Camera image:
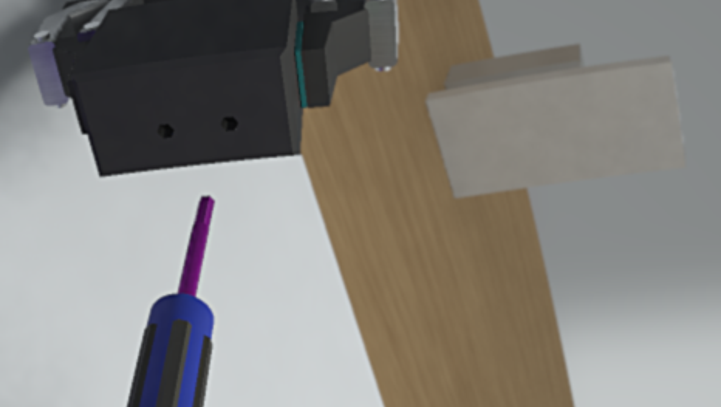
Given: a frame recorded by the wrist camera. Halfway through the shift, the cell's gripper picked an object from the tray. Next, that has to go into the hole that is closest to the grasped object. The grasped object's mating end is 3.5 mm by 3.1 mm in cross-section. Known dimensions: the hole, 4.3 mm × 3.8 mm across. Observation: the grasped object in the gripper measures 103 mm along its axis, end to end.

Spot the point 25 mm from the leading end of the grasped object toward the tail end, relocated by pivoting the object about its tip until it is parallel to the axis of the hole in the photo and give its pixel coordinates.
(192, 277)
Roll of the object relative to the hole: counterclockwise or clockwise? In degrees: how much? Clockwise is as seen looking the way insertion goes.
Hard to tell from this view: somewhere between 19 deg clockwise and 9 deg counterclockwise. A closer look or another angle would help.
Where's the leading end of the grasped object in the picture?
(206, 201)
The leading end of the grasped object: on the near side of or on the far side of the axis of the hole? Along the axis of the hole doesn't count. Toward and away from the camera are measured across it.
Far side
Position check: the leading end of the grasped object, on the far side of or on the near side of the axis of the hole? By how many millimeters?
Far side, 2.3 mm
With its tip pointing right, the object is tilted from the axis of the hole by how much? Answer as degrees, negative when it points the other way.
1
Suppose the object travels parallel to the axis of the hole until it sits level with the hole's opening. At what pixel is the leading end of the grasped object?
(221, 131)
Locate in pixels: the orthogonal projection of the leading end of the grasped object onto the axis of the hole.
(216, 193)
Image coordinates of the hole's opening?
(229, 123)
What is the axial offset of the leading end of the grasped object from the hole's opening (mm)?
29.3 mm
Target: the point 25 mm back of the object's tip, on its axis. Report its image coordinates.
(190, 277)
